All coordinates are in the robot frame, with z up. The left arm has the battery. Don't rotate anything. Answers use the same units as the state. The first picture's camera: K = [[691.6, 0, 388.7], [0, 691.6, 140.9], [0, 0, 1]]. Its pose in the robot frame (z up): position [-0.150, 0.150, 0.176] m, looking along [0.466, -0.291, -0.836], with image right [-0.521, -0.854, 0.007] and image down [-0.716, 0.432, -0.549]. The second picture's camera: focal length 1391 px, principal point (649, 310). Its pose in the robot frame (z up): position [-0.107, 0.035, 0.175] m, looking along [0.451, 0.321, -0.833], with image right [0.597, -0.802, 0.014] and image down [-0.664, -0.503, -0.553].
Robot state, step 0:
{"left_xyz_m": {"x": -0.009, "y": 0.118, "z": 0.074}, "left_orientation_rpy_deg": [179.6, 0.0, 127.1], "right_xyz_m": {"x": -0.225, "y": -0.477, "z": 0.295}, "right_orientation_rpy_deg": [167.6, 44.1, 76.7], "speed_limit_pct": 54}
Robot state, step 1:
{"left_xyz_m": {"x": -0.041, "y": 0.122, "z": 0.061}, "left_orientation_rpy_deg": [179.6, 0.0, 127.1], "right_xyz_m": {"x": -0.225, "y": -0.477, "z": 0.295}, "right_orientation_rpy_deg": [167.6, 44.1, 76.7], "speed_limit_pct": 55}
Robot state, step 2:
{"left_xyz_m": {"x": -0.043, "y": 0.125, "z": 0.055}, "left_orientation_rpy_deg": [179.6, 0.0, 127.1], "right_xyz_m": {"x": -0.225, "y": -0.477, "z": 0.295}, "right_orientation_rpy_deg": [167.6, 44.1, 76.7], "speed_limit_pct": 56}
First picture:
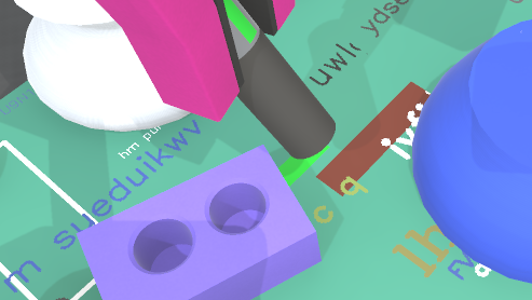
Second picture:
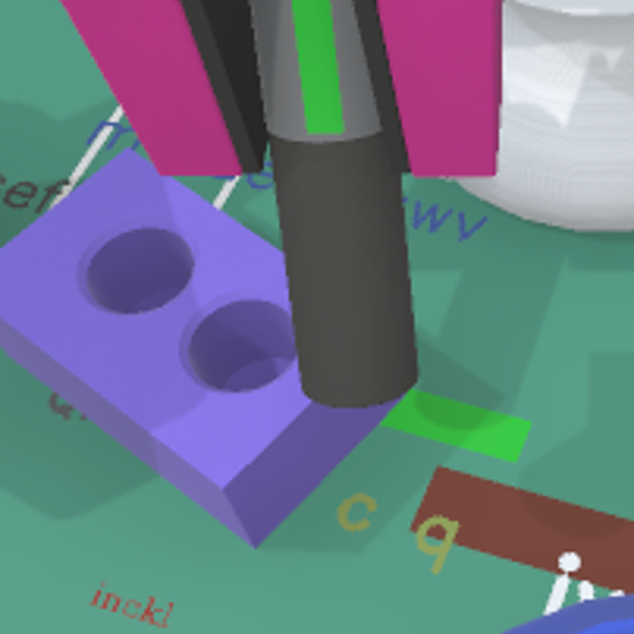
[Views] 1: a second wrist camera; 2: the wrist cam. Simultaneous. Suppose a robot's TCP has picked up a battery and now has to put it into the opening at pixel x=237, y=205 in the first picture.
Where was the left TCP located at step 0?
{"x": -0.009, "y": 0.118, "z": 0.074}

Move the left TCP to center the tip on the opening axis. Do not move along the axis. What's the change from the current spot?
{"x": -0.001, "y": 0.024, "z": 0.000}
